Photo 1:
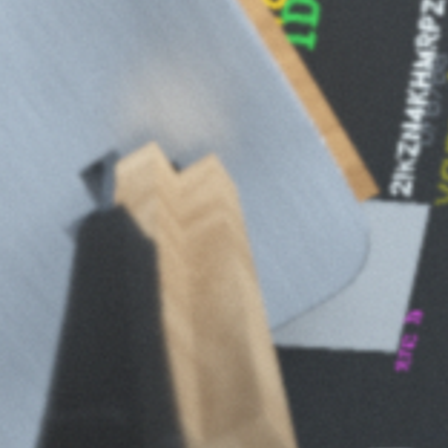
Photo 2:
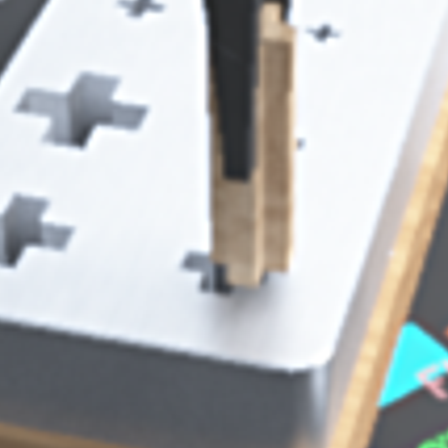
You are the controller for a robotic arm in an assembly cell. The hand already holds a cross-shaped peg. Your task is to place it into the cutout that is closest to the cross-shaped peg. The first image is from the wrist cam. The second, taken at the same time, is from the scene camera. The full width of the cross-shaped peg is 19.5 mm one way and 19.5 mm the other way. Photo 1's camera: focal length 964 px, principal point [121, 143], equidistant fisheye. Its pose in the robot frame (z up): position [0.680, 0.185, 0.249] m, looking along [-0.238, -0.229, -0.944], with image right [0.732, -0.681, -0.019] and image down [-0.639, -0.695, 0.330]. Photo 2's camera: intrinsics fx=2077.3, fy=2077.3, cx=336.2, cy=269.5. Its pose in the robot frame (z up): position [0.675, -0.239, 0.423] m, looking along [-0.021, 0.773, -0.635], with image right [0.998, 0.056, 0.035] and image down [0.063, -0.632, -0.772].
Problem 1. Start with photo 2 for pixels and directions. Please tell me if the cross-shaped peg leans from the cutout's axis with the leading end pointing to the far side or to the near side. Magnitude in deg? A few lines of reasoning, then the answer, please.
If it were straight, the cross-shaped peg would be seen about 51° from end-on
It's seen about 50° from end-on
Its rear end leans 51 - 50 = 1° to the near side, so its leading end points to the far side
Answer: far side, 1°
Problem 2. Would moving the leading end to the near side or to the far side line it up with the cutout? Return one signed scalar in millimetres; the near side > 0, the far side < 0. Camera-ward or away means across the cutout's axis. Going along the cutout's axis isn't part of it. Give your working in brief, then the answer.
Photo 2: leading end at [252, 259], cutout at [225, 265]
Photo 1: leading end at [170, 202], cutout at [132, 214]
Let g be the gap along the axis, d the offset away from photo 2's camera, and s the offset to the right in photo 2
s ≈ 6.5 mm
In photo 2 it looks 1.5 mm out along the axis: 0.77 g + 0.63 d - 0.01 s = 1.5
In photo 1 it looks -2.0 mm out along the axis: 0.4 g - 0.6 d - 0.69 s = -2.0
Solving: g = 3.5 mm, d = -1.8 mm
Answer: -1.8
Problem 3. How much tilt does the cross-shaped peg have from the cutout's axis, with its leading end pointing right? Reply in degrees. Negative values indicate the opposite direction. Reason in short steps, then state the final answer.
Leading end at [252, 259]
20 mm back along its center line: [252, 192]
If it were straight, that would be at [253, 191]
The difference has a component of 1.0 px left
At about 4.36 px/mm, that's 1.0 / 4.36 = 0.2 mm
Its rear end leans asin(0.2 / 20) = 1° that way, so its leading end points right
Answer: 1
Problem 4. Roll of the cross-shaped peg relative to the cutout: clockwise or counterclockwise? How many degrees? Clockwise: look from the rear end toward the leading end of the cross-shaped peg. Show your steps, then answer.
Across its leading end, its midline runs from [212, 252] to [292, 265]
Matched to the cutout, that would run from [212, 252] to [292, 265]
So it's rolled about 0°
Answer: 0°
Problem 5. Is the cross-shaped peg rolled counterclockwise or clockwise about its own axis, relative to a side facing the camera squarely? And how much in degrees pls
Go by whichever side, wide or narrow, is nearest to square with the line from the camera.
clockwise, 15°
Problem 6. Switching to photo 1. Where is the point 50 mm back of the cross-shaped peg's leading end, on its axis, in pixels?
[183, 391]
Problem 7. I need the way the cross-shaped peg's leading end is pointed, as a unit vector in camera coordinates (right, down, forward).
[0.02, -0.35, 0.94]
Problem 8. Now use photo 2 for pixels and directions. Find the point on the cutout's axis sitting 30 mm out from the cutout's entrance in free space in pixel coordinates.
[225, 164]
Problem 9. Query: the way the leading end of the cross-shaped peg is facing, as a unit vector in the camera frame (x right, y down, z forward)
[-0.02, 0.76, 0.65]
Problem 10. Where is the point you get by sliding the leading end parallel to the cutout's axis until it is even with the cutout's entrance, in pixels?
[252, 271]
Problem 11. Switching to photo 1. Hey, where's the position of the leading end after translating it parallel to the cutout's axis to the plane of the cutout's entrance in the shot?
[169, 193]
